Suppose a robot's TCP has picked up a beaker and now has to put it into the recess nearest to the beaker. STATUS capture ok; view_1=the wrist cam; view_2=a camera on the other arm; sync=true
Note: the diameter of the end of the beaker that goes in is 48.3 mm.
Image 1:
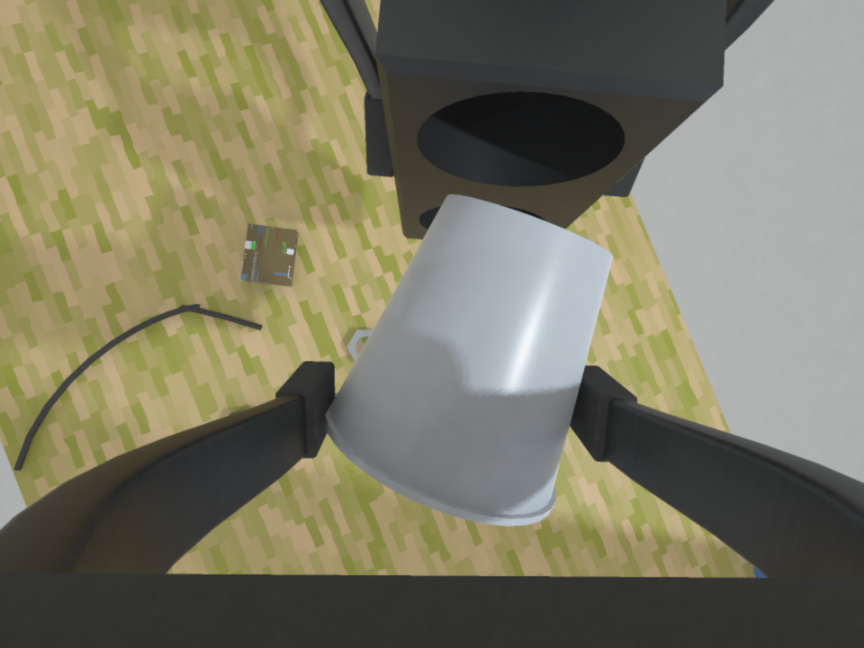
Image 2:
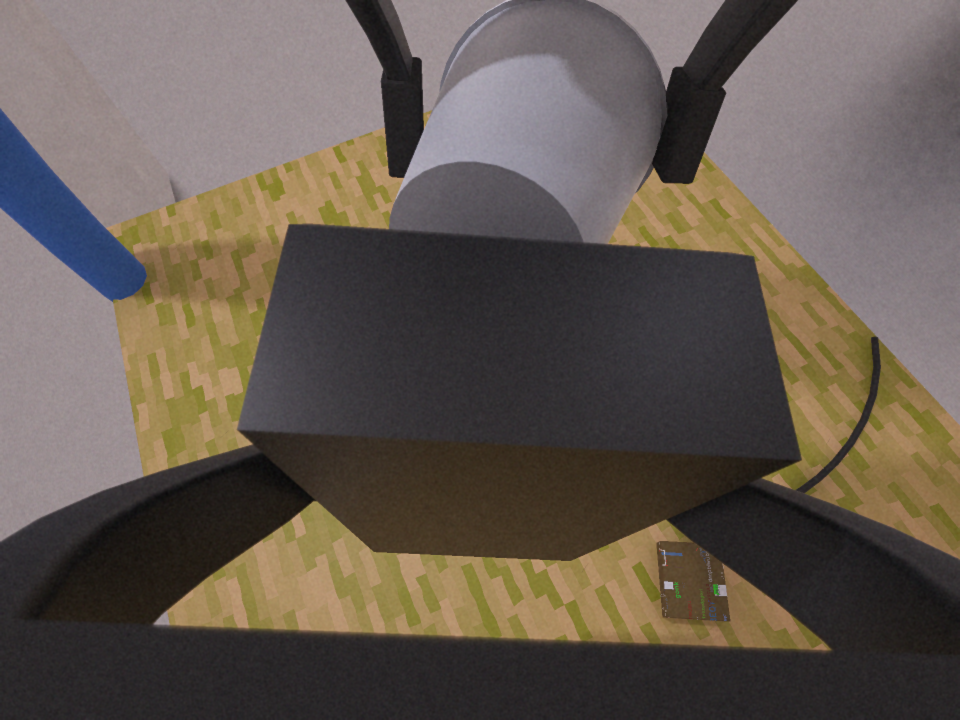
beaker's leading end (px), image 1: (527, 227)
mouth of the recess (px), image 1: (516, 148)
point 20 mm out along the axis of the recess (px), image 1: (511, 219)
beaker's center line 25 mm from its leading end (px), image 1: (494, 310)
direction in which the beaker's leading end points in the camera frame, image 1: [0.35, -0.92, -0.15]
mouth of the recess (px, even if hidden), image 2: (506, 328)
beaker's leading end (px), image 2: (484, 258)
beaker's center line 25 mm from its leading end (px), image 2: (511, 201)
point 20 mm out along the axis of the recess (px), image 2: (507, 252)
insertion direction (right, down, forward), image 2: [-0.04, 0.90, -0.44]
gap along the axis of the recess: 21 mm
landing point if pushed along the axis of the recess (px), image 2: (481, 335)
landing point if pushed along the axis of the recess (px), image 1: (532, 156)

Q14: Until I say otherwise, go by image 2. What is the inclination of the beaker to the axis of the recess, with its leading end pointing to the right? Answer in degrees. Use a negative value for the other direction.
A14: -14.9

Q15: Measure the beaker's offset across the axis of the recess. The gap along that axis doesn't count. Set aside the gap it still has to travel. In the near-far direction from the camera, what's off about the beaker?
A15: It's too far from the camera.

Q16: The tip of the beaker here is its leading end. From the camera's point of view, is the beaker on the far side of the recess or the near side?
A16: The far side

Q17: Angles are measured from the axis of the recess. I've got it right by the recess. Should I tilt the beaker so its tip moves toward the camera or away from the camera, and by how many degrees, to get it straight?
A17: Tip away from the camera, 14.3°

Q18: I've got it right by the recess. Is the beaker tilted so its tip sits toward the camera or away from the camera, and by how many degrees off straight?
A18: Tip toward the camera, 14.3°
